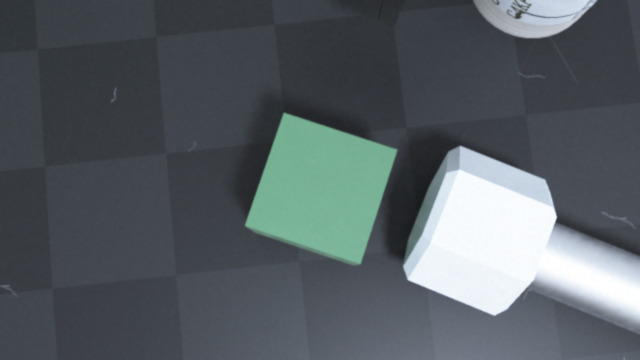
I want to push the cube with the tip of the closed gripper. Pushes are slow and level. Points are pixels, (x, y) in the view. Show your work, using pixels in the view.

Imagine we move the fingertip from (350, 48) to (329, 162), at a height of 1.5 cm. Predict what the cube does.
Center of mass: (321, 194)
Looking along the push, its line passes 0.1 cm left of the center of mass.
That leaves almost no lever to turn it.
Answer: It slides along with almost no turn.
